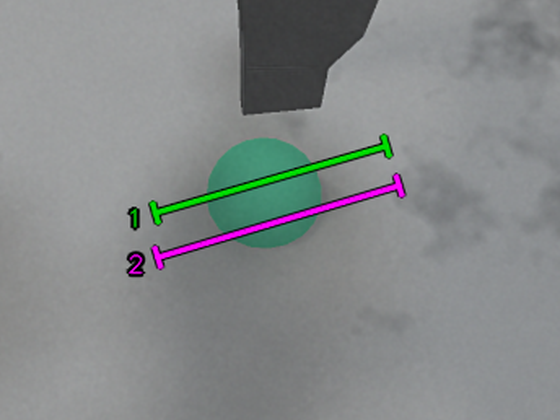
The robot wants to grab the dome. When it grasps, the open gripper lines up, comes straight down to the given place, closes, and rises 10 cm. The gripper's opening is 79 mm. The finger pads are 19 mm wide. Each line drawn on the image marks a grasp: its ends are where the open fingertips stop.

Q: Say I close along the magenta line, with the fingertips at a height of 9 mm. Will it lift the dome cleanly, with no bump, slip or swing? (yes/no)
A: no
